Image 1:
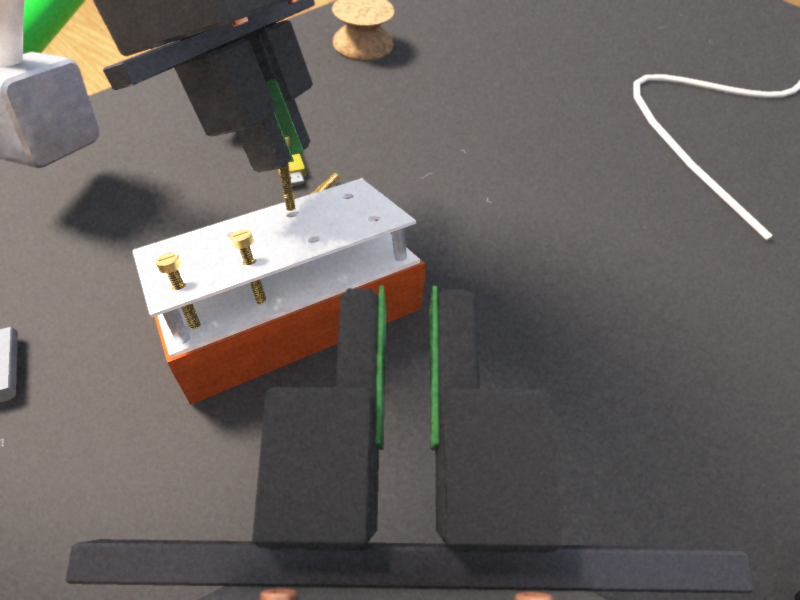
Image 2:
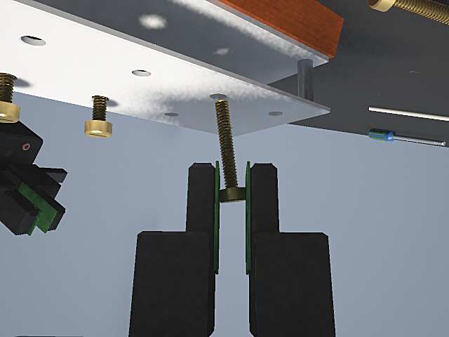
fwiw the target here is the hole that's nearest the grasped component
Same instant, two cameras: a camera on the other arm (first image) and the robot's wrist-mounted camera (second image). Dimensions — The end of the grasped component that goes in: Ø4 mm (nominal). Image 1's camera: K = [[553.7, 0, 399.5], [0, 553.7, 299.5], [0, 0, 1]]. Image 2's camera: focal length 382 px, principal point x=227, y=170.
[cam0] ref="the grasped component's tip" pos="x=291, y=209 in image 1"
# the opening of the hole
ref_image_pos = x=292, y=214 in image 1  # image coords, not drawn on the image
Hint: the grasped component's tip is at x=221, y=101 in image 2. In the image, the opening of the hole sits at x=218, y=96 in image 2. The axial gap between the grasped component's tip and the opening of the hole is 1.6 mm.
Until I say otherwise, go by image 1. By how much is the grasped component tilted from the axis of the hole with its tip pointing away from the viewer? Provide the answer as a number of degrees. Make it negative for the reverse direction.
-6
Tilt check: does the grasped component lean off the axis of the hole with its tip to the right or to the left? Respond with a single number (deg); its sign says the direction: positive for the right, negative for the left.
-4
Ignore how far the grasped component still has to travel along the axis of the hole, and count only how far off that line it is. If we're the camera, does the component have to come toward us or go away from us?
toward us
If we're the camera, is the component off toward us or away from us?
away from us
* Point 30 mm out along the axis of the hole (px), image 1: x=273, y=141
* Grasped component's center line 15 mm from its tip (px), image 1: x=284, y=172
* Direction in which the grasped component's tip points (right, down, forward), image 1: [0.06, 0.87, 0.50]
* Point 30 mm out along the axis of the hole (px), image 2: x=216, y=201
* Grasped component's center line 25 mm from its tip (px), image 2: x=231, y=188
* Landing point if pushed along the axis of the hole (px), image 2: x=221, y=96
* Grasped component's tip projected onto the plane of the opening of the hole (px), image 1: x=291, y=213
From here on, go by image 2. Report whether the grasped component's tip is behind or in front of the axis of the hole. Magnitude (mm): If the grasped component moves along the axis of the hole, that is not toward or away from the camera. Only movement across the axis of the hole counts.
In front, 1 mm
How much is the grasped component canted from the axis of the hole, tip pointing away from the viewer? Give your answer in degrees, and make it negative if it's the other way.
0
